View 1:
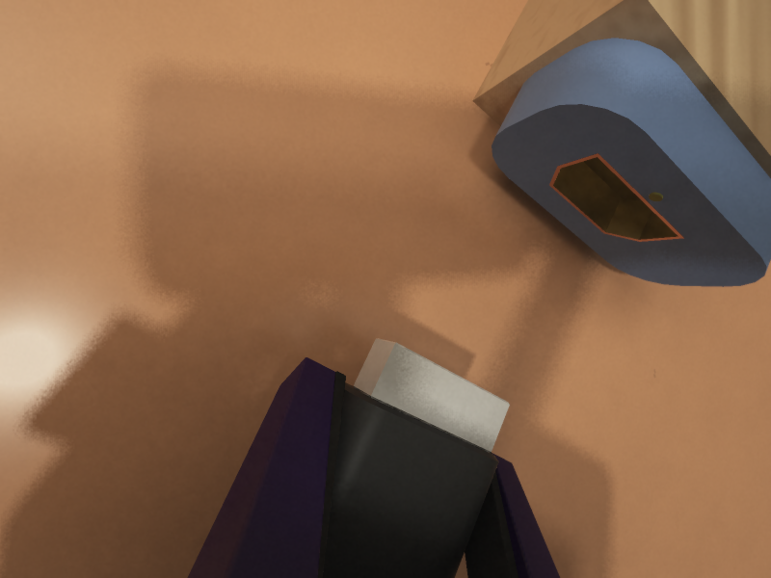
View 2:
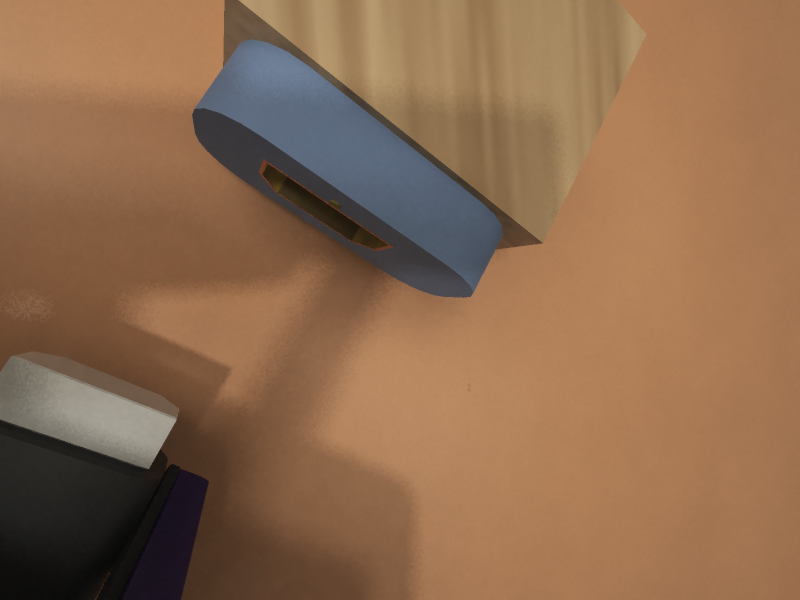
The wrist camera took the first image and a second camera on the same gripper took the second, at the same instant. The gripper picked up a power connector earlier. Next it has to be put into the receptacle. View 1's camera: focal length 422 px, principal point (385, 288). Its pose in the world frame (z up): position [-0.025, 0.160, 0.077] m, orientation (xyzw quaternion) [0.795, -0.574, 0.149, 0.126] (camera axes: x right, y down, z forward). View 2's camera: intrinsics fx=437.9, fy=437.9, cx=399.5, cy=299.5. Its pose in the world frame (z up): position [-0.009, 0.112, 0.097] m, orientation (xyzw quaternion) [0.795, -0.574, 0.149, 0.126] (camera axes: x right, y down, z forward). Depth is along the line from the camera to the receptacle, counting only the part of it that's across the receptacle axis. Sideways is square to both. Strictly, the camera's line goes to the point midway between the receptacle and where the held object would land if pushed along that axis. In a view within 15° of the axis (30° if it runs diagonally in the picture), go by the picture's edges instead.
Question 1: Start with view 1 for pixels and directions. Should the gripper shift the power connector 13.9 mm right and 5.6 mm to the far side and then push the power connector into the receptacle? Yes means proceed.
No. Tilt the power connector's back end 3.4 deg left, pivoting on its tip. Then make that move, and slide it straight in.
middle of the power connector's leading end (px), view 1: (436, 368)
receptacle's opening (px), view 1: (608, 204)
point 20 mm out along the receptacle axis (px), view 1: (564, 299)
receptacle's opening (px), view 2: (323, 212)
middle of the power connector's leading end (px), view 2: (108, 382)
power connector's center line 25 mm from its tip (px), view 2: (12, 539)
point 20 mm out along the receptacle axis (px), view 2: (264, 310)
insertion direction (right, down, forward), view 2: [0.47, -0.87, 0.17]
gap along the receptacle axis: 41.5 mm
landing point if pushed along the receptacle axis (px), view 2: (247, 168)
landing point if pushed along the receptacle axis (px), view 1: (539, 162)
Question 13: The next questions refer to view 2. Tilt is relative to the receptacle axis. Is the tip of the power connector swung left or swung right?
It's swung left.
